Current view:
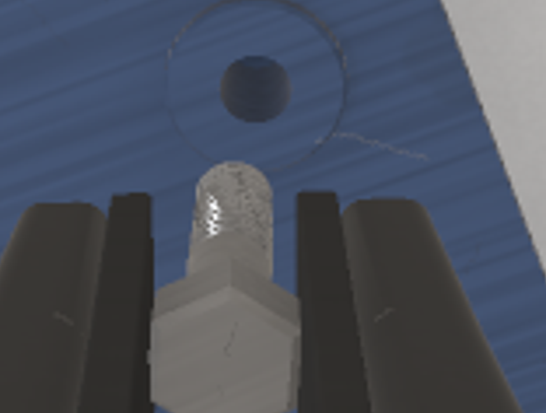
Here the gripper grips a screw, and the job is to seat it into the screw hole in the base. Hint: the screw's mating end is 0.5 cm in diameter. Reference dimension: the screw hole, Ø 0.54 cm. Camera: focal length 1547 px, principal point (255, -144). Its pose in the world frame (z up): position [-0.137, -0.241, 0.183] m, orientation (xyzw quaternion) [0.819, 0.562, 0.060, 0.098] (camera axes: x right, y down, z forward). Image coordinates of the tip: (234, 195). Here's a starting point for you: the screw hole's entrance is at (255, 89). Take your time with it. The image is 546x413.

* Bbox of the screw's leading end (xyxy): [196, 160, 271, 230]
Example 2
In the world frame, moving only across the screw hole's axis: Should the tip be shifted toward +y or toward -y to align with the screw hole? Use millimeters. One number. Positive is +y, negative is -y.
1.1
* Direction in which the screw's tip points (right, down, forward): [0.01, -0.23, 0.97]
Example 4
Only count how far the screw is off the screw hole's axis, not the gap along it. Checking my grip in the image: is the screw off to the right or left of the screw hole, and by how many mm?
Left, 1.1 mm
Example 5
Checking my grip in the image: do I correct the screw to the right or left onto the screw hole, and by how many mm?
Right, 1.1 mm
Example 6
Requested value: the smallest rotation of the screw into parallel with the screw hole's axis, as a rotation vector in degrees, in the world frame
[0, 0, 0]
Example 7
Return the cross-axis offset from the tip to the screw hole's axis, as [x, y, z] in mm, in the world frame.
[0.4, 1.1, 0.0]
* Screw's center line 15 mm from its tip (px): (227, 317)
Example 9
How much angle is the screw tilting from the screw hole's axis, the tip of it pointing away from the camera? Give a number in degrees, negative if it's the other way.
0
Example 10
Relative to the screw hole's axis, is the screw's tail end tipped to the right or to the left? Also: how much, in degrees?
0°
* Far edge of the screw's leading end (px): (232, 230)
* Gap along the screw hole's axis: 18.0 mm
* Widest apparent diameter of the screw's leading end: 75 px
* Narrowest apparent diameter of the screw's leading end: 69 px
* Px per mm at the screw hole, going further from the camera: 12.5
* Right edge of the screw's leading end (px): (271, 197)
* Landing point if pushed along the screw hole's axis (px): (240, 90)
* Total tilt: 0°
